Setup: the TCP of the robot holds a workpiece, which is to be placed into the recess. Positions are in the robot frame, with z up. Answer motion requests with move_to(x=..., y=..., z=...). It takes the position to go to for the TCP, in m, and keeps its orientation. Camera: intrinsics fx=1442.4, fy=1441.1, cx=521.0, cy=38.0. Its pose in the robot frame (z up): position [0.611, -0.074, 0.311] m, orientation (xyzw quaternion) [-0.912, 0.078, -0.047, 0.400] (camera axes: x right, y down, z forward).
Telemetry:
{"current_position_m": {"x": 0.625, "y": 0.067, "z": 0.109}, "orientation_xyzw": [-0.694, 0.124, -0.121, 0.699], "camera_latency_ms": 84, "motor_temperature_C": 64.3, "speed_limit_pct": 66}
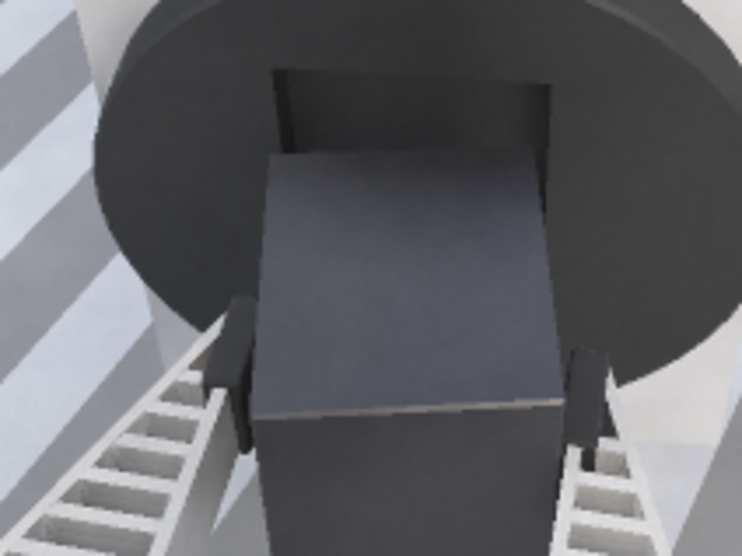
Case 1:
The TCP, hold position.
move_to(x=0.625, y=0.067, z=0.109)
